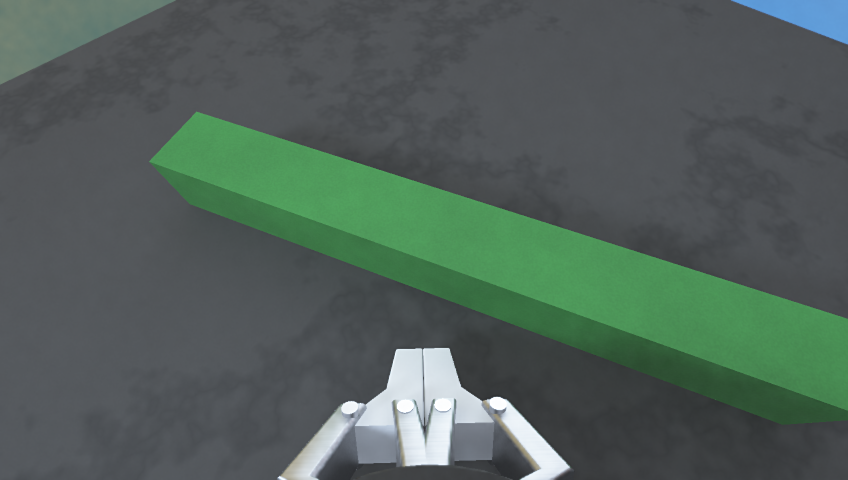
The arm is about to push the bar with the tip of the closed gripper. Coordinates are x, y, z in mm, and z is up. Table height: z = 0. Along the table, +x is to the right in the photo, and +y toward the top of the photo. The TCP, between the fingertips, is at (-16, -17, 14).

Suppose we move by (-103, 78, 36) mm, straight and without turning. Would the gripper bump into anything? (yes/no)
no
